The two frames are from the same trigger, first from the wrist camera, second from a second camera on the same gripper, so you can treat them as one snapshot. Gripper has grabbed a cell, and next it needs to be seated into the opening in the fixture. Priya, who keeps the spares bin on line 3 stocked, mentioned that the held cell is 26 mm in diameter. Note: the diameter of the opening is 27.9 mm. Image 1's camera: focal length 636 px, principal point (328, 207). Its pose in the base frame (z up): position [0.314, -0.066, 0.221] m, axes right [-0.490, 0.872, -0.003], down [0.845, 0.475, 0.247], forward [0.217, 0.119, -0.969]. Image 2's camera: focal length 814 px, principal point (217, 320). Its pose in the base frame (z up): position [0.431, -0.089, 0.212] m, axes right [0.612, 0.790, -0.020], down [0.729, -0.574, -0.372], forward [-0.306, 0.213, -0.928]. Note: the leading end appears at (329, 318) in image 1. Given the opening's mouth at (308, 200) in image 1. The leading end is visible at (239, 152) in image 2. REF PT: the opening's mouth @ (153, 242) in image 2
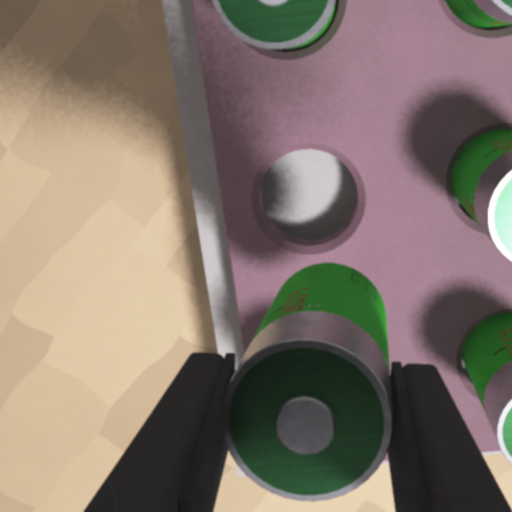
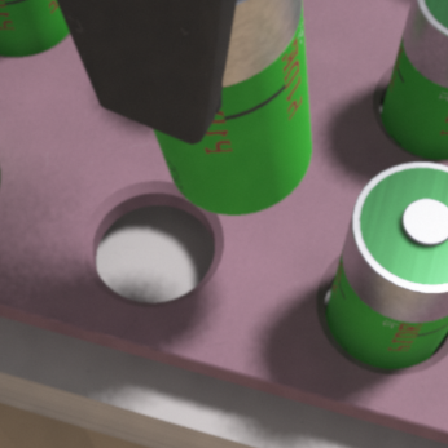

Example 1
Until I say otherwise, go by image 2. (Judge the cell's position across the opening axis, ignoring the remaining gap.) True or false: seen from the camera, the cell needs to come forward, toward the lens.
False
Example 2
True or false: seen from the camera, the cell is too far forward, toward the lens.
True
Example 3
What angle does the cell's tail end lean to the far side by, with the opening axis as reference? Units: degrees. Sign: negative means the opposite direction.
0
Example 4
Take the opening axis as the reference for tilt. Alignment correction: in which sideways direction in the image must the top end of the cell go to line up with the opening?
Right
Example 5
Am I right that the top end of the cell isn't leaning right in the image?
Yes
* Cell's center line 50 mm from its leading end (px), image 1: (305, 422)
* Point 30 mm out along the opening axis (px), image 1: (304, 230)
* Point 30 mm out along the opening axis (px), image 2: (138, 169)
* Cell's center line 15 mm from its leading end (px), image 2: (228, 102)
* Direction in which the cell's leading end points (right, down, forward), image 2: [0.14, 0.35, 0.93]
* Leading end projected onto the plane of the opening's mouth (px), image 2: (238, 248)
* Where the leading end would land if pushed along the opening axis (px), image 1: (329, 262)
